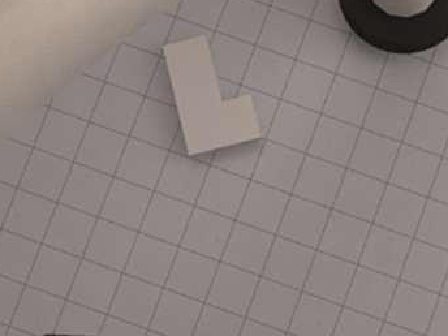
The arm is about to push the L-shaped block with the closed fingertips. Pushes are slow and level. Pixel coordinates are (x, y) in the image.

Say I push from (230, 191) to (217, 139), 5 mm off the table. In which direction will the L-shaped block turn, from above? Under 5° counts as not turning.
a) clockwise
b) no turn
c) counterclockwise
b
